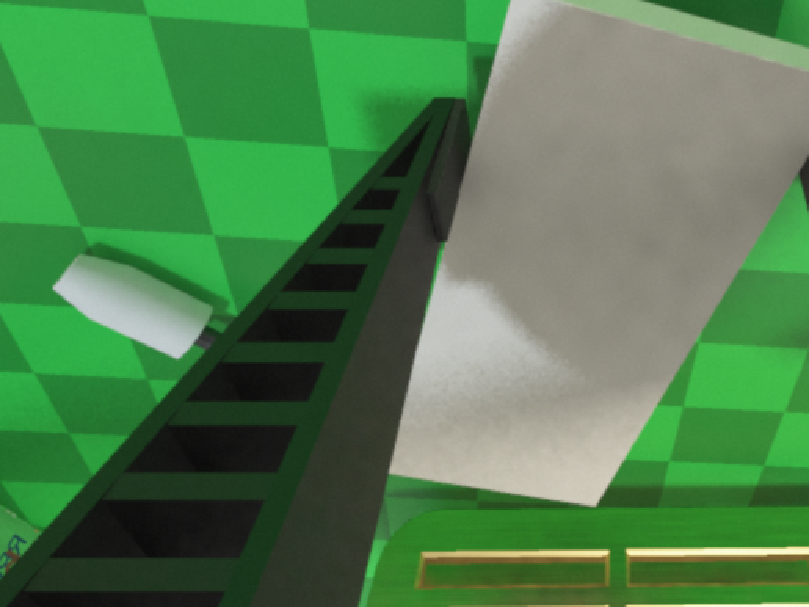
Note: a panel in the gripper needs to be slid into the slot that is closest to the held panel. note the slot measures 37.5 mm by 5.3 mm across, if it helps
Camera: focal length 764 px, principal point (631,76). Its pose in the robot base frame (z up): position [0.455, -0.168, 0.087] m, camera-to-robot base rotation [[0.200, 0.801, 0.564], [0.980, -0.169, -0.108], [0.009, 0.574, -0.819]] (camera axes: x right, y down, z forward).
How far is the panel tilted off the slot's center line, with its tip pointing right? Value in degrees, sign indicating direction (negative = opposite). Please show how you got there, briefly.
Tip at (494,476)
50 mm back along its center line: (569,301)
If it were straight, that would be at (456,288)
The difference has a component of 106.8 px right
At about 7.33 px/mm, that's 106.8 / 7.33 = 14.6 mm
Its back end leans asin(14.6 / 50) = 17° that way, so its tip points left
Final answer: -17
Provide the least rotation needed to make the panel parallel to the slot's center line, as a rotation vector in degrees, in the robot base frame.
[0, 0, 18]
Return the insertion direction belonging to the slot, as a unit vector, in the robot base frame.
[0.98, -0.20, 0.00]
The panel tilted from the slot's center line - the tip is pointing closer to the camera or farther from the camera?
Farther
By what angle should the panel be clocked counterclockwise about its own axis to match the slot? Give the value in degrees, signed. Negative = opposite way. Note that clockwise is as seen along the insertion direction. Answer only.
1
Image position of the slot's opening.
(513,569)
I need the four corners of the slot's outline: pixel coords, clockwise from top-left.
(424,555), (605,554), (605,582), (418,584)
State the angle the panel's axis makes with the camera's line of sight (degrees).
28°
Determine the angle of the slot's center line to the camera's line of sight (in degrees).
23°
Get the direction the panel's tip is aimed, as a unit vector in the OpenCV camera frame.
[-0.31, 0.78, 0.55]
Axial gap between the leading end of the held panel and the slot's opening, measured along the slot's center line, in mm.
36.5 mm
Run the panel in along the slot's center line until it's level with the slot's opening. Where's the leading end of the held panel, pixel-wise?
(512,569)
